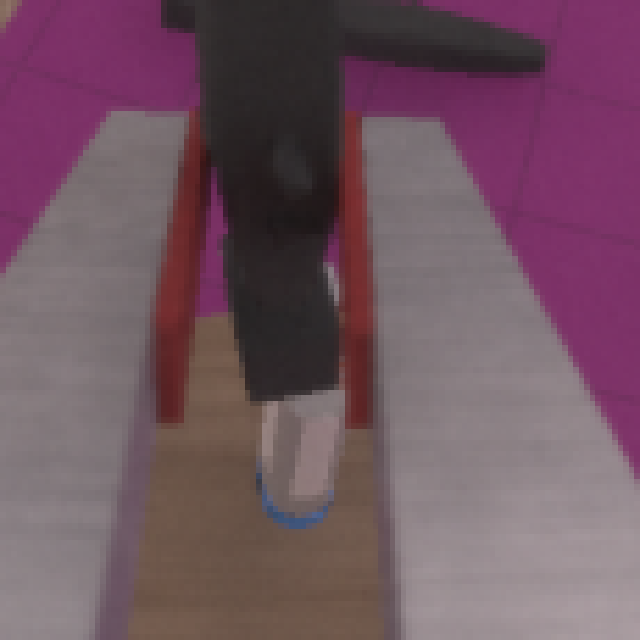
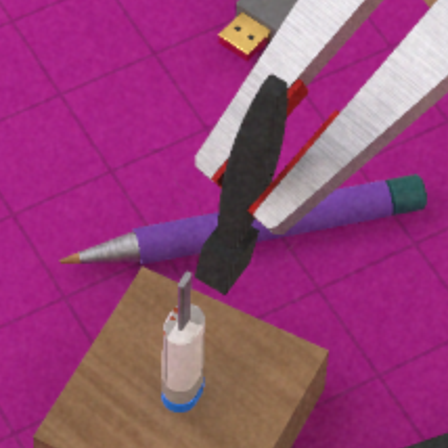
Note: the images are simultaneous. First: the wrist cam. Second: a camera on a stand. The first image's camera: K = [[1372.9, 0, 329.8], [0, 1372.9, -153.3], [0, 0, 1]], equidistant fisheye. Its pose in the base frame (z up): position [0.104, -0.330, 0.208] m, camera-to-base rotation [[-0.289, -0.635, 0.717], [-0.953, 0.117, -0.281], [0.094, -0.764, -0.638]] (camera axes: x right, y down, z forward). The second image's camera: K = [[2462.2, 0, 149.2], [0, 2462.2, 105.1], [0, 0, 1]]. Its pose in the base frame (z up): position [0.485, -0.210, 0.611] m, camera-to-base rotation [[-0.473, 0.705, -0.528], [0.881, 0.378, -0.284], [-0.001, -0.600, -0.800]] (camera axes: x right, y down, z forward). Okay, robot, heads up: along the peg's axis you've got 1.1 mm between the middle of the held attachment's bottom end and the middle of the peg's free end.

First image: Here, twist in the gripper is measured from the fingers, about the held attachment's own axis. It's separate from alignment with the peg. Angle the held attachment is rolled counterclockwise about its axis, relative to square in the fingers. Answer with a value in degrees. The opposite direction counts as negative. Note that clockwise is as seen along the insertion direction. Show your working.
Across its leading end, its midline runs from (237, 350) to (326, 333)
Square in the fingers, that would run from (236, 341) to (328, 342)
So it's rolled about 13° counterclockwise
=> 13
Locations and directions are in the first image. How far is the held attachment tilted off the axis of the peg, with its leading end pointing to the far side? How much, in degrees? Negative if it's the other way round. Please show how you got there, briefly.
If it were straight, the held attachment would be seen about 30° from end-on
It's seen about 23° from end-on
Its back end leans 30 - 23 = 7° to the near side, so its leading end points to the far side
=> 7
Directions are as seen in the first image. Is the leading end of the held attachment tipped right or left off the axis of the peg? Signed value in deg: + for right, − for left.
4
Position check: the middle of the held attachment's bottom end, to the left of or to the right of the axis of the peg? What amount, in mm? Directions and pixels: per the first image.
4.1 mm left
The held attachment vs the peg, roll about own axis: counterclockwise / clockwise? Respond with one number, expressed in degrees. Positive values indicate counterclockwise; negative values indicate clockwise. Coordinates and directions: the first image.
-4
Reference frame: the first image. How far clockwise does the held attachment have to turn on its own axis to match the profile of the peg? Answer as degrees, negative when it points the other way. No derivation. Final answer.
-4
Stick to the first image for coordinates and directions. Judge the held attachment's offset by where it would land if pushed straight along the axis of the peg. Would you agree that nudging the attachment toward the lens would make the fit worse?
Yes
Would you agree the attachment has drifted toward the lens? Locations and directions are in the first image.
Yes
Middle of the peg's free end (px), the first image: (330, 284)
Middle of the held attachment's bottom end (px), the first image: (282, 342)
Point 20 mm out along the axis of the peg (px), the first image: (349, 178)
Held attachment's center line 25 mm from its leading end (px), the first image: (276, 233)
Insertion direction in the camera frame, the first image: [-0.09, 0.76, 0.64]
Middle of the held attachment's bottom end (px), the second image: (222, 269)
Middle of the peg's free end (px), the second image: (184, 279)
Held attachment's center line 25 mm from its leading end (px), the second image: (237, 214)
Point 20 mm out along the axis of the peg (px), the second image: (185, 236)
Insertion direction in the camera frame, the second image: [0.00, 0.60, 0.80]
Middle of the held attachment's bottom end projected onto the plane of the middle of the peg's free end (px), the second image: (222, 272)
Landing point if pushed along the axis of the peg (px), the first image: (281, 347)
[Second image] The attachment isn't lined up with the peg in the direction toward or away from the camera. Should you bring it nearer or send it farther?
Nearer
